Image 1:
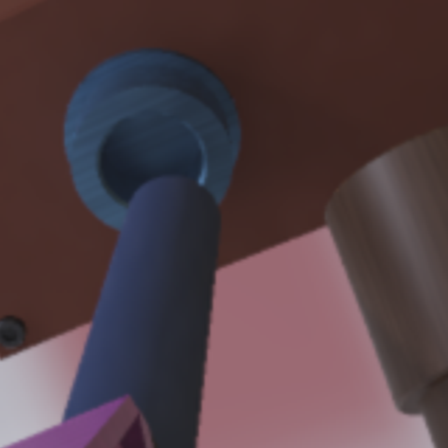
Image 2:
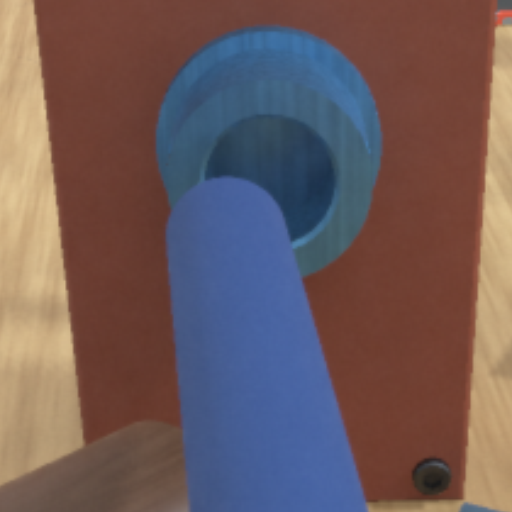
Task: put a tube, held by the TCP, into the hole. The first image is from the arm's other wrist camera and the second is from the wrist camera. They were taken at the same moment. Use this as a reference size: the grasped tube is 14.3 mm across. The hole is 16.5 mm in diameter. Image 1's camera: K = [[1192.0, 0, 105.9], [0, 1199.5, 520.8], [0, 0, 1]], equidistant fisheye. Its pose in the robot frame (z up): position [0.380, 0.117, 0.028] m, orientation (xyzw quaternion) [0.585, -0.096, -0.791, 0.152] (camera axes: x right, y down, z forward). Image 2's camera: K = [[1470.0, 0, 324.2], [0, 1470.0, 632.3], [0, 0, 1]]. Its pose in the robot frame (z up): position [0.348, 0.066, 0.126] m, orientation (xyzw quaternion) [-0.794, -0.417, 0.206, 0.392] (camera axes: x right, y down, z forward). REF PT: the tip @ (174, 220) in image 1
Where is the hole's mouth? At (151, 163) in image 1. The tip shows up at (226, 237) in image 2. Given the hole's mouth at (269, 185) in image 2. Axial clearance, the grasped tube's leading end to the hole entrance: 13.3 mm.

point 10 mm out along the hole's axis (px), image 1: (151, 186)
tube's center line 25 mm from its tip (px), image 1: (160, 285)
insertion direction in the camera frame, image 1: [0.04, -0.61, 0.79]
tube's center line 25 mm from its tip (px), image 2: (241, 318)
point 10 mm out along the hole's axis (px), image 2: (270, 215)
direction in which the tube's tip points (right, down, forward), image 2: [-0.12, -0.56, 0.82]
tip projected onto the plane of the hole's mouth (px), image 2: (228, 195)
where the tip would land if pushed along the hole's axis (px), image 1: (173, 188)

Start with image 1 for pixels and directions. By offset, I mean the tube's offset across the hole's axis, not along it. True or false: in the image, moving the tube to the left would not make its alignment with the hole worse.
True

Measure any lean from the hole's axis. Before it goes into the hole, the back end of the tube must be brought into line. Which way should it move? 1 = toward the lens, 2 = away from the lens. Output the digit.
2

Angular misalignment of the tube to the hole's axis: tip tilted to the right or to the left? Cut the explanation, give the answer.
right

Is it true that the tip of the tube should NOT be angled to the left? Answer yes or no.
no

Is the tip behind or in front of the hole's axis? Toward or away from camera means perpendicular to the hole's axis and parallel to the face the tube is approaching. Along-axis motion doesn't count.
behind

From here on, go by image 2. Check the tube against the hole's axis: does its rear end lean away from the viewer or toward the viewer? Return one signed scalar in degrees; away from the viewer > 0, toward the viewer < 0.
-3.3

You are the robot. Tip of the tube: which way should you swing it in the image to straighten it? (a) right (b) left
a

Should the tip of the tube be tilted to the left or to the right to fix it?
The tip should be tilted to the right.
